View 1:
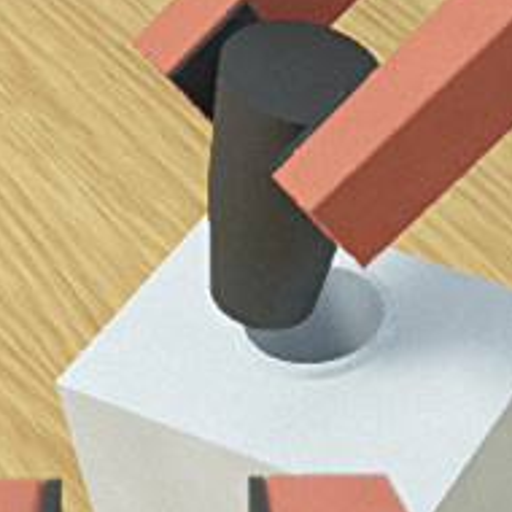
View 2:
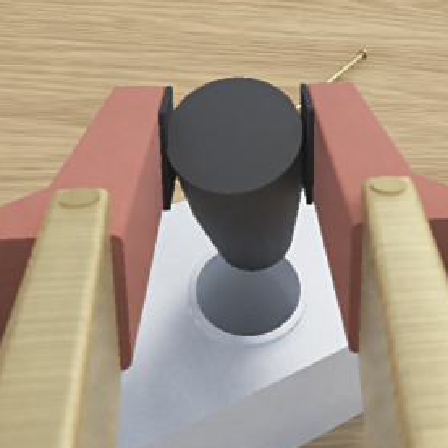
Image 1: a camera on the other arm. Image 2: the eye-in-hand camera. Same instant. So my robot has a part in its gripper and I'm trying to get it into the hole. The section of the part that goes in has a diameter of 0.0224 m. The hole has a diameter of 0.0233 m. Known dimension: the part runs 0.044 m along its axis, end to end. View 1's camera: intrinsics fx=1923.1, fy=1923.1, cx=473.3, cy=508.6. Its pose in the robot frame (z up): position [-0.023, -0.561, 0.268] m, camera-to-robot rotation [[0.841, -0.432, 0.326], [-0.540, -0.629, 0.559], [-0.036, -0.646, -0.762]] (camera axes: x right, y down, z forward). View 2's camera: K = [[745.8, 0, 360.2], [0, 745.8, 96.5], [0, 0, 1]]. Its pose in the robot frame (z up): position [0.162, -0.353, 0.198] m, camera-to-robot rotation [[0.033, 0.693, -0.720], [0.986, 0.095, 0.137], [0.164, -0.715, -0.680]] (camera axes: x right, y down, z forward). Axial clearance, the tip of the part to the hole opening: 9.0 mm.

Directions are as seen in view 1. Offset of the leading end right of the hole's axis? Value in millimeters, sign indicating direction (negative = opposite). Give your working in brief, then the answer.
Leading end at (263, 292), hole at (313, 313)
Gap along the axis ≈ 9.0 mm
Pushed straight in, it lands at (269, 332)
Its miss has a component of 45.8 px left
Scale that way ≈ 6.16 px/mm
Offset = 45.8 / 6.16 = 7.4 mm
So: -7.4
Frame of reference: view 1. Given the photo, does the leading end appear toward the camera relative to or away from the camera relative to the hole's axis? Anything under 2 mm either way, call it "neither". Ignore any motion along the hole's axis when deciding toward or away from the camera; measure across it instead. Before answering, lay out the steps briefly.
View 1: leading end at (263, 292), hole at (313, 313)
View 2: leading end at (254, 234), hole at (248, 288)
Let g be the gap along the axis, d the offset away from view 1's camera, and s the offset to the right in view 1
s ≈ -7.4 mm
In view 1 it looks 4.4 mm out along the axis: 0.73 g + 0.69 d + 0.01 s = 4.4
In view 2 it looks -0.1 mm across the axis (right is positive): 0.93 d - 0.37 s = -0.1
Solving: g = 9.0 mm, d = -3.1 mm
So: toward
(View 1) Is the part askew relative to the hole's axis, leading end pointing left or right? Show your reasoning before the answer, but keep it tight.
Leading end at (263, 292)
30 mm back along its center line: (289, 145)
If it were straight, that would be at (238, 142)
The difference has a component of 50.0 px right
At about 6.83 px/mm, that's 50.0 / 6.83 = 7.3 mm
Its back end leans asin(7.3 / 30) = 14° that way, so its leading end points left
So: left
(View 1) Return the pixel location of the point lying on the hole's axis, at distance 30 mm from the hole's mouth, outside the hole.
(293, 170)
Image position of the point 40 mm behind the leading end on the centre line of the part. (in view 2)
(236, 143)
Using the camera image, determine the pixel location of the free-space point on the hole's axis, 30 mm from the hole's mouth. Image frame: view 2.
(258, 205)
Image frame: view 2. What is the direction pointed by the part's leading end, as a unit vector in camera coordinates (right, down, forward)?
[-0.04, 0.56, 0.83]
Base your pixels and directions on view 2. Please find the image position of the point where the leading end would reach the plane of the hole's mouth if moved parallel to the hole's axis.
(251, 257)
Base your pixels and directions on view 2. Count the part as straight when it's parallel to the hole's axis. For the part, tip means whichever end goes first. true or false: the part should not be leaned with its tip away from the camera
true
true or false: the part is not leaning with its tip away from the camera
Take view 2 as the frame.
false
